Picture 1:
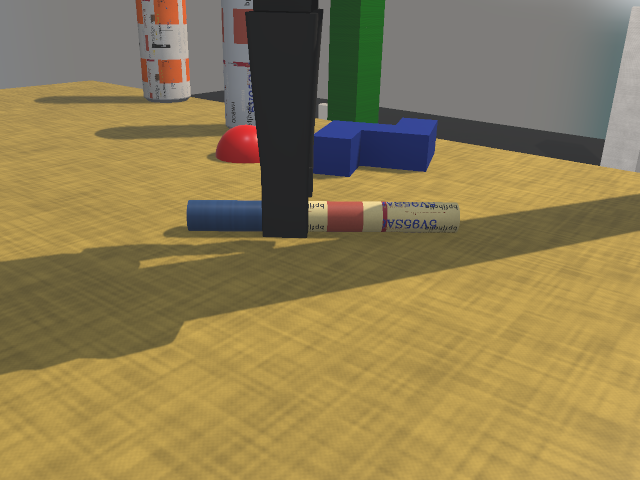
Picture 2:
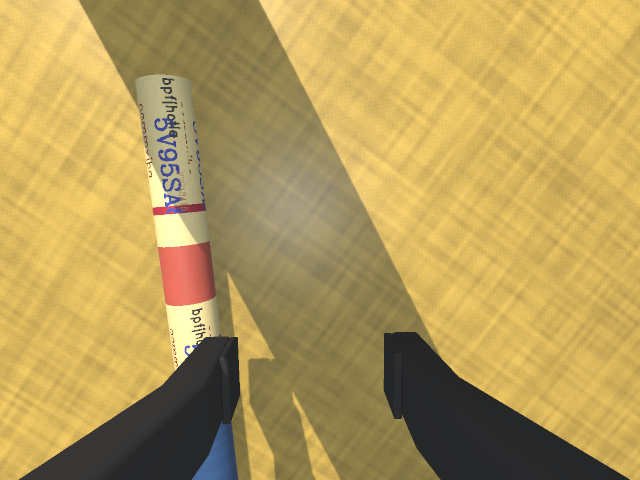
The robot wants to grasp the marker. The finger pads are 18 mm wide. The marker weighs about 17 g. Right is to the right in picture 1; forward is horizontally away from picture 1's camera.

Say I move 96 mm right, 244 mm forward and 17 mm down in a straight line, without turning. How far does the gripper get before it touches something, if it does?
About 148 mm
